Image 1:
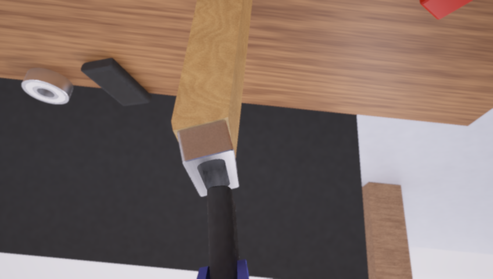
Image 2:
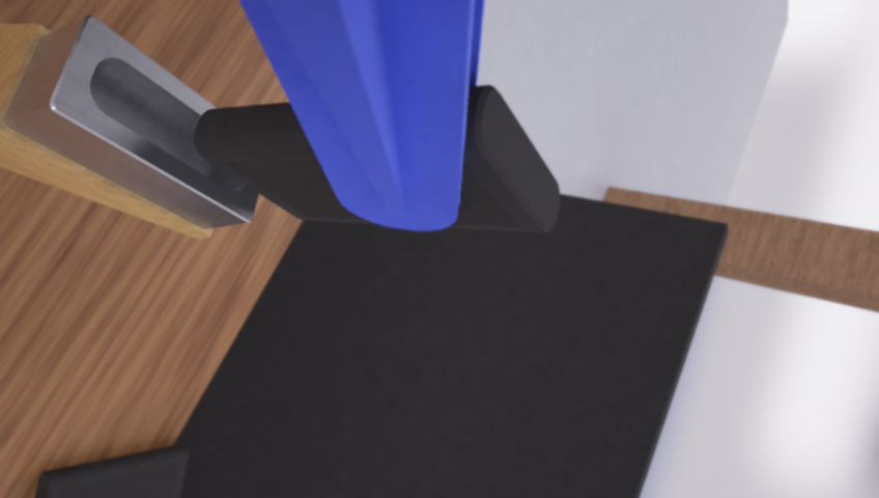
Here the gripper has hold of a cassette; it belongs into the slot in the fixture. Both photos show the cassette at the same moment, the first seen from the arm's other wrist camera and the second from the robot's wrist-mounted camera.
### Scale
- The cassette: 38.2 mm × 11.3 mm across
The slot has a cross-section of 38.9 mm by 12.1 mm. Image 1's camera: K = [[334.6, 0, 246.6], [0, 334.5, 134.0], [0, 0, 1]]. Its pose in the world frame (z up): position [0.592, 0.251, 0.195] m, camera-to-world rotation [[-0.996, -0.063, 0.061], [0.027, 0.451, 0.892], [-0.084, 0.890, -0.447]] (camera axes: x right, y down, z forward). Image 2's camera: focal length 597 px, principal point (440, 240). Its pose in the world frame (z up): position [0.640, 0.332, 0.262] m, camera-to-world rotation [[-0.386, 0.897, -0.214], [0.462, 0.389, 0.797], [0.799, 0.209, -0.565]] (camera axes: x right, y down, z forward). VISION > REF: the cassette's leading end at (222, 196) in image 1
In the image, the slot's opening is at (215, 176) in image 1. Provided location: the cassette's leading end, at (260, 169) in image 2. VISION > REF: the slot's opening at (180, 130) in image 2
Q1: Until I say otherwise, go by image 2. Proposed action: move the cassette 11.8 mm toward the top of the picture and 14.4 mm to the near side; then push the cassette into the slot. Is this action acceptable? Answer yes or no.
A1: No. Tilt the cassette's rear end 7.7° toward the top of the picture and 6.0° to the far side, pivoting on its tip. Then make that move, and push it straight in.
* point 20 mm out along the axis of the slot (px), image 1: (224, 218)
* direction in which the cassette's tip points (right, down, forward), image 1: [-0.09, -0.89, 0.44]
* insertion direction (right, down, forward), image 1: [-0.26, -0.86, 0.44]
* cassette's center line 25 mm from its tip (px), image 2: (346, 168)
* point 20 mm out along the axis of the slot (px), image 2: (252, 110)
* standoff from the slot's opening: 4.4 mm
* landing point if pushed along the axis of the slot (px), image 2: (246, 172)
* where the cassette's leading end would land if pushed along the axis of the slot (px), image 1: (220, 188)

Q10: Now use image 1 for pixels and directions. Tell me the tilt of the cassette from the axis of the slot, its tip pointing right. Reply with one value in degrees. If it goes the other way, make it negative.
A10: 9.8

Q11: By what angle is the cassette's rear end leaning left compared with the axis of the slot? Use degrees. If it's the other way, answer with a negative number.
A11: 9.8
